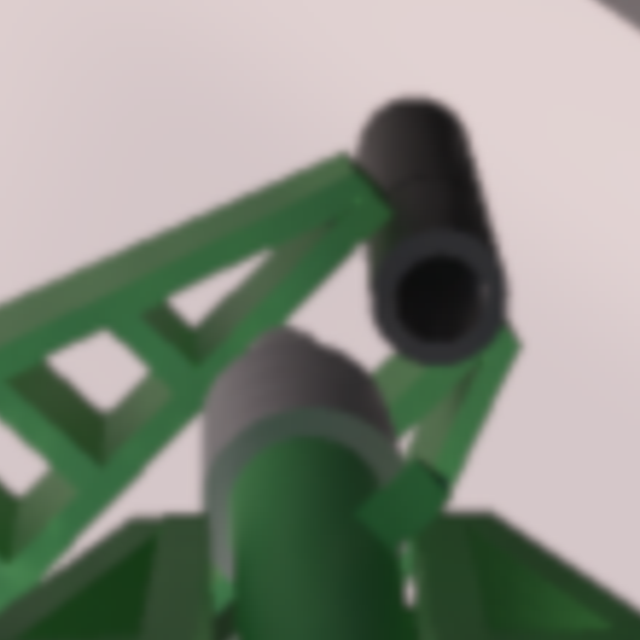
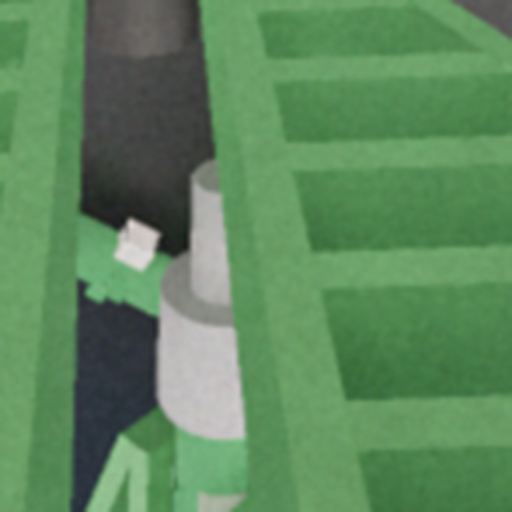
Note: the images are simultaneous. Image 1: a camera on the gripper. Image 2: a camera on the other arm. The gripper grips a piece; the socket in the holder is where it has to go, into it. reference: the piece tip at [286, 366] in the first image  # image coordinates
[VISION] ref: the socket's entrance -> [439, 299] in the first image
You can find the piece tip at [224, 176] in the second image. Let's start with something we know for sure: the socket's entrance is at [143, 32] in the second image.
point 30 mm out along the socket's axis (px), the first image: [467, 455]
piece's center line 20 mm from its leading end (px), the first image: [302, 472]
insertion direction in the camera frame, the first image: [-0.02, -0.50, 0.87]
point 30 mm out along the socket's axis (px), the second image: [153, 291]
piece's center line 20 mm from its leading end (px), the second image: [221, 344]
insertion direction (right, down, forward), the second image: [-0.03, -0.93, -0.37]
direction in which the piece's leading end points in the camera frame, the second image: [-0.01, -0.91, -0.42]
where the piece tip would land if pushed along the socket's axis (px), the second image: [223, 72]
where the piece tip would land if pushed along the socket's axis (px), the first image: [286, 315]
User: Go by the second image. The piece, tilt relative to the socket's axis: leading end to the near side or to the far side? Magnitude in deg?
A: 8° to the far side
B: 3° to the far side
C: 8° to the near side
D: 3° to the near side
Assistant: D
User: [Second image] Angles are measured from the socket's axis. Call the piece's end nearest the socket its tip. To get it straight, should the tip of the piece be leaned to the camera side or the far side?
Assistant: Lean it 3° to the far side.
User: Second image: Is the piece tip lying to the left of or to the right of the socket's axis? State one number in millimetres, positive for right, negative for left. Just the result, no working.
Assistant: 7.3
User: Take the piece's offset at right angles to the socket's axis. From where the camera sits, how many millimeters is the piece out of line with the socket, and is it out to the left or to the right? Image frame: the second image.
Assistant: 7.3 mm, to the right
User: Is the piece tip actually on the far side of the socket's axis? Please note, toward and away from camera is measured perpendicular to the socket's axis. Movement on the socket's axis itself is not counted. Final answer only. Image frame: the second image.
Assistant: no
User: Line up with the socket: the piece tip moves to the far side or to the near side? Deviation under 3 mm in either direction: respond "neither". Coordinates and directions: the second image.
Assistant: far side
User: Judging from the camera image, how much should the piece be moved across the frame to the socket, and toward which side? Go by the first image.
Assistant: 11.3 mm toward the right
